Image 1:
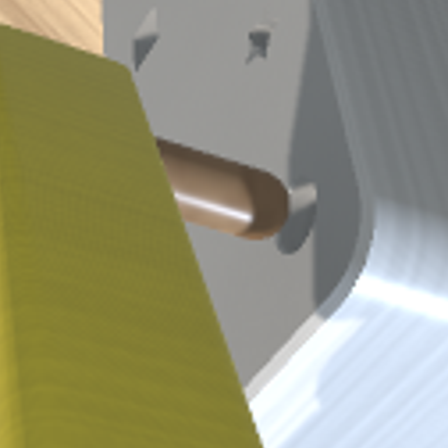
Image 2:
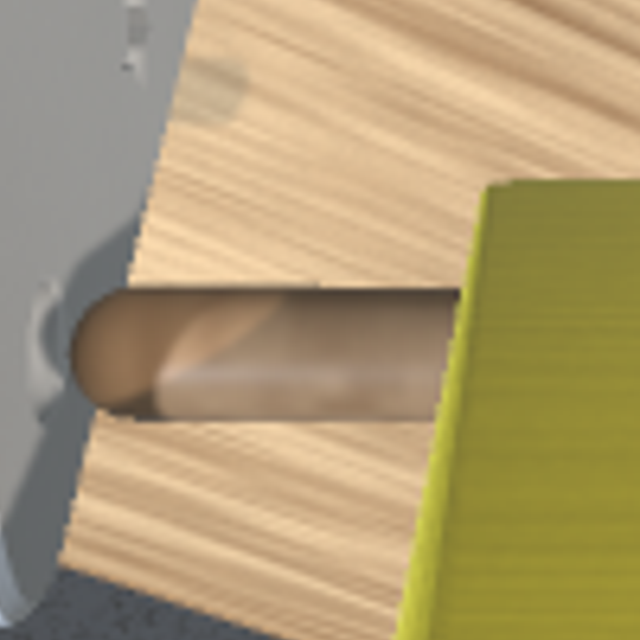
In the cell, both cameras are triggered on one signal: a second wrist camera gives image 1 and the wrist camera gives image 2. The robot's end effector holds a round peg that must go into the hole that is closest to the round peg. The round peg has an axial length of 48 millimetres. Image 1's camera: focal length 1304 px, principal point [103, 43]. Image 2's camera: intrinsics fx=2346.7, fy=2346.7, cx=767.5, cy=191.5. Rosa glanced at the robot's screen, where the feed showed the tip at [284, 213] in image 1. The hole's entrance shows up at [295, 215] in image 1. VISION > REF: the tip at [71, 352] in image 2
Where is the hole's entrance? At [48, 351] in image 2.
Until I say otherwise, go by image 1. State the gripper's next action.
It's lined up and straight, so guide it straight in.
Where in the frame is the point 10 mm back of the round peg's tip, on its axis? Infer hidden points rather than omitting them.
[195, 186]
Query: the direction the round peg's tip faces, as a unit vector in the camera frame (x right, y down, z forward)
[0.90, 0.30, 0.31]
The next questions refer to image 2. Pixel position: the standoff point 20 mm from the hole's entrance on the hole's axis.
[446, 354]
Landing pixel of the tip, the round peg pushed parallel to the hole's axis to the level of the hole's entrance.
[48, 352]
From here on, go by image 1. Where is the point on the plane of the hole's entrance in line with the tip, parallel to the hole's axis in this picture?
[295, 216]
